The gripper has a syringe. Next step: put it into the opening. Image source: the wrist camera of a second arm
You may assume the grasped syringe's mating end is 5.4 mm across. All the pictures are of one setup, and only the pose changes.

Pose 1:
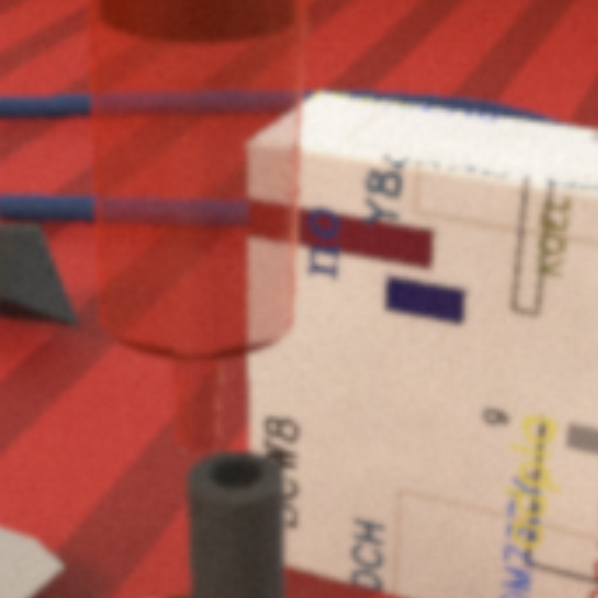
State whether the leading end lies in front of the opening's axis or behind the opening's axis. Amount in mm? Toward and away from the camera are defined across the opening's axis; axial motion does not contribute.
1.6 mm behind
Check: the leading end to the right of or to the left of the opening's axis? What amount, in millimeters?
4.0 mm left
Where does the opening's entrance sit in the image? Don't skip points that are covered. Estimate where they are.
[235, 473]

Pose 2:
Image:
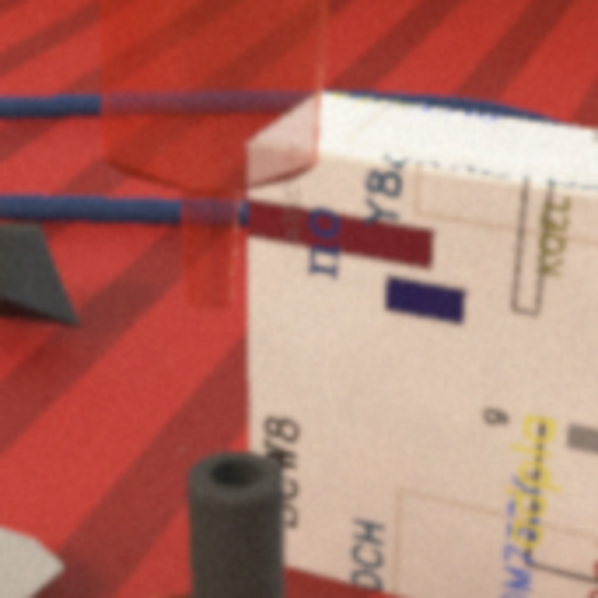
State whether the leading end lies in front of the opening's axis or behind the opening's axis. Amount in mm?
3.6 mm in front
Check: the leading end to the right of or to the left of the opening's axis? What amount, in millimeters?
2.4 mm left
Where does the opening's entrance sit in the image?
[235, 473]

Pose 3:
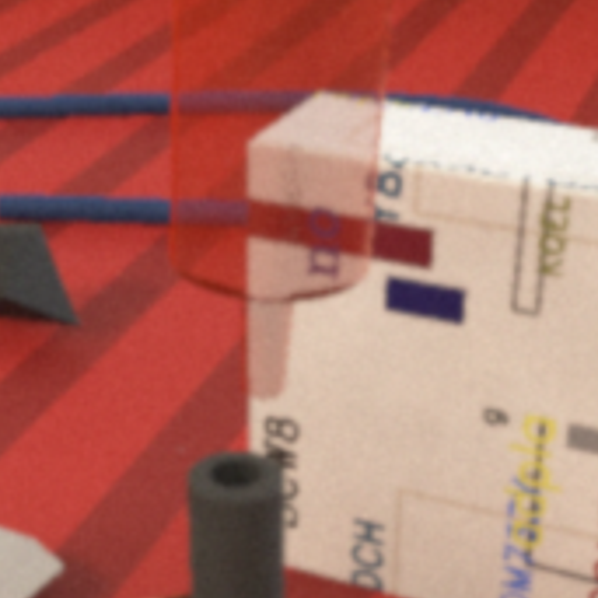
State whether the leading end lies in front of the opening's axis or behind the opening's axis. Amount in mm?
1.3 mm behind
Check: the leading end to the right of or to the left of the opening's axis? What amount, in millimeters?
2.8 mm right
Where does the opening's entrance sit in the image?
[235, 473]

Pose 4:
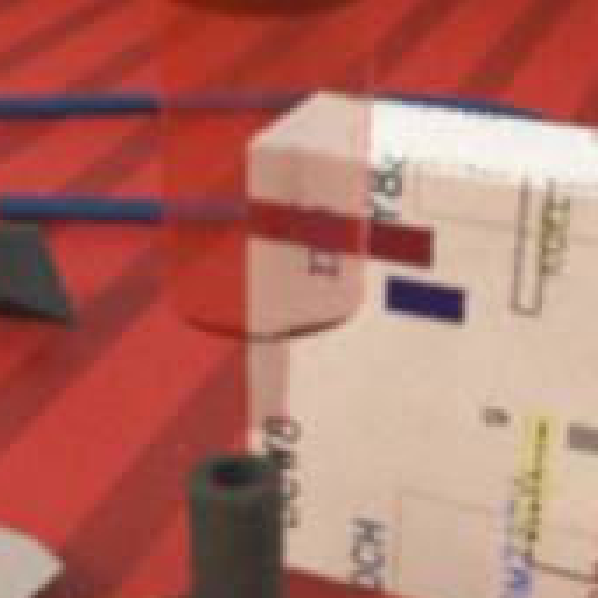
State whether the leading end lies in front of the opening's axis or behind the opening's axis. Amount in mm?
1.1 mm behind
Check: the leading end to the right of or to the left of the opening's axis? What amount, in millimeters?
3.0 mm right
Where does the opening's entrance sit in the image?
[235, 473]
